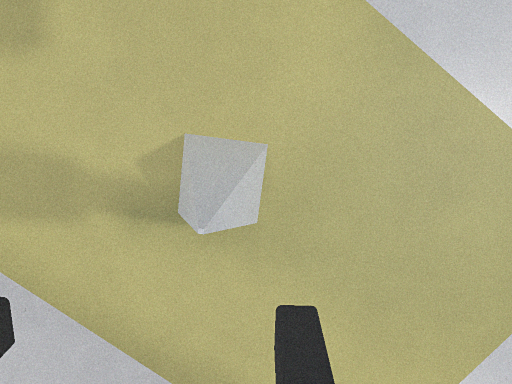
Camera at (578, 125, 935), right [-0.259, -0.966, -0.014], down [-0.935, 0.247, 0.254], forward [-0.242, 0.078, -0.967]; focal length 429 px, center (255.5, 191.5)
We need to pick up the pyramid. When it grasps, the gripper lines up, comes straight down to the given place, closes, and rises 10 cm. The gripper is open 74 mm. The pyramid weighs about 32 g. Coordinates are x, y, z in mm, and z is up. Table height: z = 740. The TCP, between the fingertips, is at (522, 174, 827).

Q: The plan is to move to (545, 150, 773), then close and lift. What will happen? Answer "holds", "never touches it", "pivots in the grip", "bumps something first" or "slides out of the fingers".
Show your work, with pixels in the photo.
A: Open fingertips: (127, 179) and (318, 184)
Their height above the table: 33 mm
Way in: clear.
The fingers overlap it by 38 mm from their tips.
Width at the pads: 20 mm
Once gripped, the pads press on it about 15° from head-on.
Weight: about 32 g
Center of mass: (217, 189), 5 mm horizontally from the middle of where it's gripped
The pads can hold that.
Answer: holds
